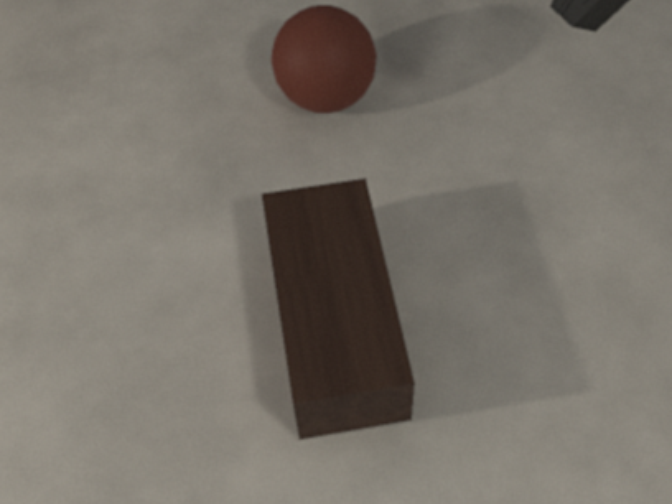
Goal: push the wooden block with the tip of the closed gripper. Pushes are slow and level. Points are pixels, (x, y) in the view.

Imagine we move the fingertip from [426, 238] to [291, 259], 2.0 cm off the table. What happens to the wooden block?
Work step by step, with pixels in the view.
In the view, it goes mostly left.
The center of mass is at [334, 303].
The push's line passes above the center of mass.
Pushing left, above the center of mass, turns it counterclockwise.
Answer: It slides, and turns counterclockwise by about 40° (seen from above).
